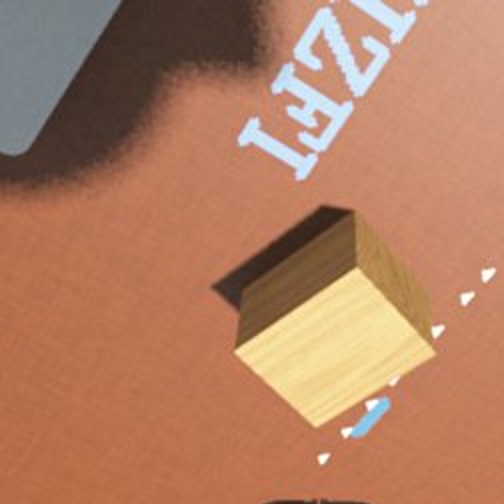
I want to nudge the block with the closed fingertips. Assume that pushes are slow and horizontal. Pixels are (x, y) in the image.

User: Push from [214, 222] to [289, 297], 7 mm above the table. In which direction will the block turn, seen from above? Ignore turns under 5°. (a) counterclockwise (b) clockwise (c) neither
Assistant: a
